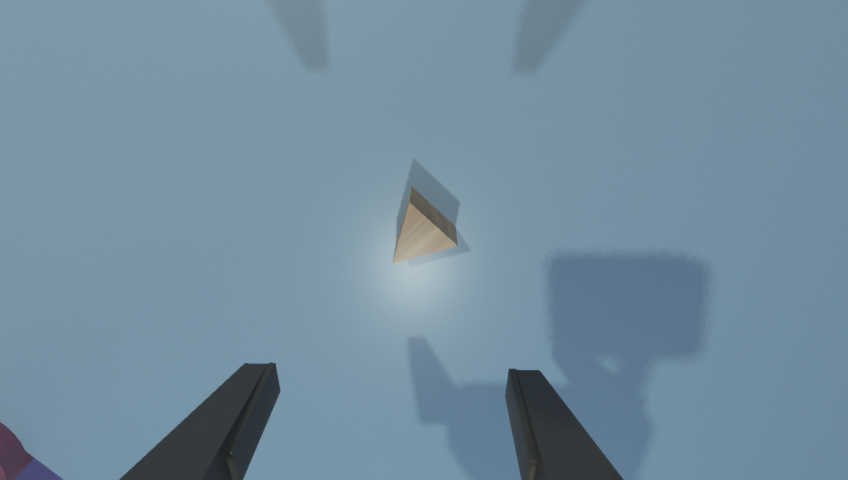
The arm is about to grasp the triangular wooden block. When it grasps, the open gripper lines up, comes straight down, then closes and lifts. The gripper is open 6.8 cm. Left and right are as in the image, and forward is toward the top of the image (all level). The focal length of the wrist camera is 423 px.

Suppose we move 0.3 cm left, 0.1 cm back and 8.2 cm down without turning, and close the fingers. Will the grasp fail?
Yes

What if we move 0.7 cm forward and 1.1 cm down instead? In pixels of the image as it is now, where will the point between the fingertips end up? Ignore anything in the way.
(394, 336)

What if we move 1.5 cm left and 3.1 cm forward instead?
(333, 289)

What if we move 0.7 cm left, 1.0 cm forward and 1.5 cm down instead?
(372, 320)

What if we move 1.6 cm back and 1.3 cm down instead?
(397, 385)

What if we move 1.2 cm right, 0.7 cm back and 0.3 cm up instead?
(431, 404)

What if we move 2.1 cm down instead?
(397, 334)

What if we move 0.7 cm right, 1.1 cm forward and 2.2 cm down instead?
(416, 306)

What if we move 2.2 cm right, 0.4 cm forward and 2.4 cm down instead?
(461, 320)
